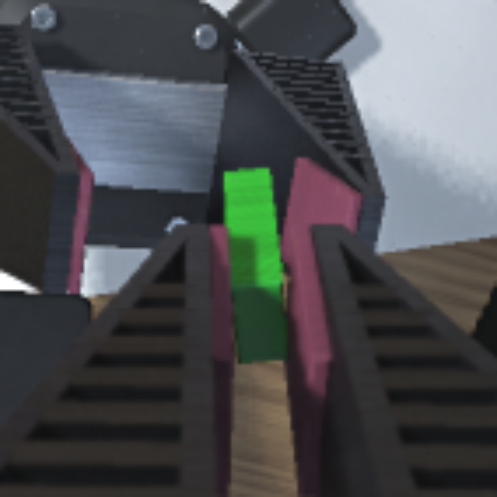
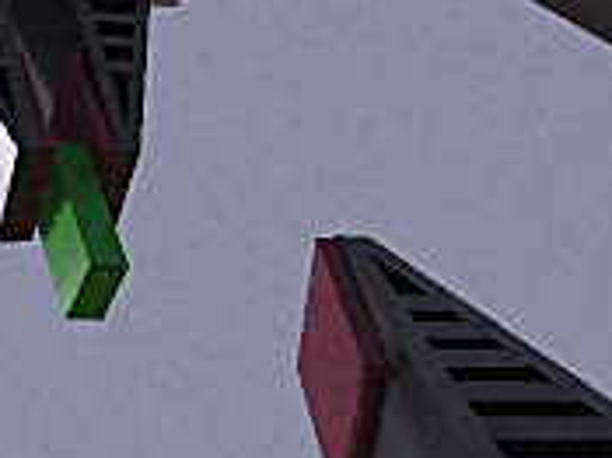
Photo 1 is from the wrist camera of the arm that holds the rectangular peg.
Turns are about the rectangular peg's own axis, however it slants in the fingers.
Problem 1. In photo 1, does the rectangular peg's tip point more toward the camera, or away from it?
Away

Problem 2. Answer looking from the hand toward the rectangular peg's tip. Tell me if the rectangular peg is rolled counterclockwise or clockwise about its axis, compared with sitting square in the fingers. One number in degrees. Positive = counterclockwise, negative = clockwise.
7

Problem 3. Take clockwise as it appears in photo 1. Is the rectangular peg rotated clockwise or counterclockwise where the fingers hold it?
Counterclockwise

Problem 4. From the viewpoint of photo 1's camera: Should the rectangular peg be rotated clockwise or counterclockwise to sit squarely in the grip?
Clockwise
